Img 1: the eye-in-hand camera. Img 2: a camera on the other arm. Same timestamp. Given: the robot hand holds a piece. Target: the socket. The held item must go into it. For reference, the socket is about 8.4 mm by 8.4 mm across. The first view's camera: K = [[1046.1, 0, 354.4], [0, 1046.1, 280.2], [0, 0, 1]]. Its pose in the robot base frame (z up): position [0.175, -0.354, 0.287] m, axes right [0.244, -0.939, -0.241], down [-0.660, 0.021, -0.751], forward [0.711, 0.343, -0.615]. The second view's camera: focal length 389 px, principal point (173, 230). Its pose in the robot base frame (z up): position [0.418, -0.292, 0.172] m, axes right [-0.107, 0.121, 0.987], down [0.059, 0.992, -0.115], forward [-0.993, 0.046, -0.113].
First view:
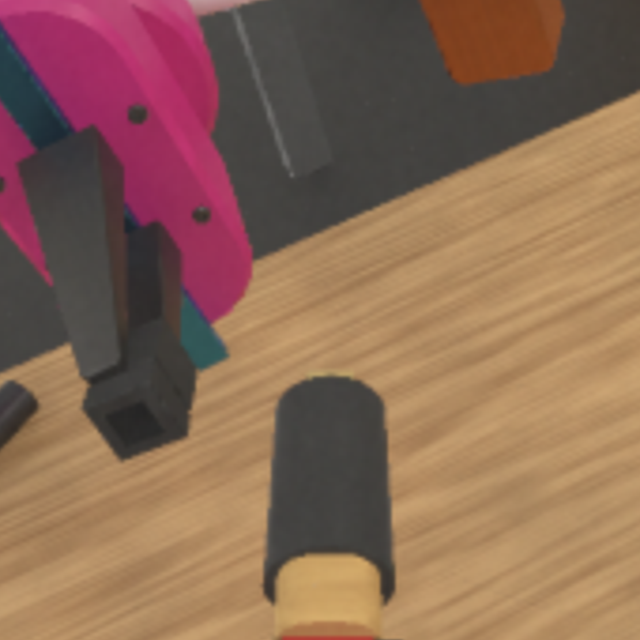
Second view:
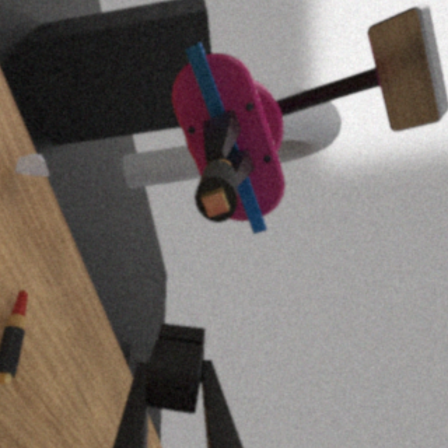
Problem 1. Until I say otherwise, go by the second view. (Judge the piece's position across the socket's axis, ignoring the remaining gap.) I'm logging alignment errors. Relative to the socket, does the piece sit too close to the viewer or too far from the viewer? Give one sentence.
It sits too close to the viewer.
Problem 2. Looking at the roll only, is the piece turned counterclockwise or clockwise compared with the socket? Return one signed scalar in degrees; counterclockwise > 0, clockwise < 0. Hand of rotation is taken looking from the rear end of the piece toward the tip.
-23
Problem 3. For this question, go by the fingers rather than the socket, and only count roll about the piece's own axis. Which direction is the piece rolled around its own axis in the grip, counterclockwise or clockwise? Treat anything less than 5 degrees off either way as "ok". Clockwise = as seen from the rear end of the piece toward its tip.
ok
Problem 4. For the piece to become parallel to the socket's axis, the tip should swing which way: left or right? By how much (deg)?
2 degrees left
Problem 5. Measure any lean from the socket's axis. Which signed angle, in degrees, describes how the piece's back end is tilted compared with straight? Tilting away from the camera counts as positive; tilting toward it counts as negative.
+3°
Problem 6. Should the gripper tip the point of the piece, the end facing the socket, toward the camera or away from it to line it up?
Away from it
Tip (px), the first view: (330, 388)
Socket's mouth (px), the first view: (134, 424)
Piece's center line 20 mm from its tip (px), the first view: (330, 477)
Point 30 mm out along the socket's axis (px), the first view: (109, 540)
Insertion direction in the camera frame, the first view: [-0.04, -0.52, 0.85]
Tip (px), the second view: (215, 204)
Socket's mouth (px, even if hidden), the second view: (183, 342)
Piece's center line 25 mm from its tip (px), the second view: (218, 187)
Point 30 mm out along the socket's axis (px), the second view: (195, 295)
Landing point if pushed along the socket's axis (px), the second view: (208, 228)
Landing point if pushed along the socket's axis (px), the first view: (328, 315)
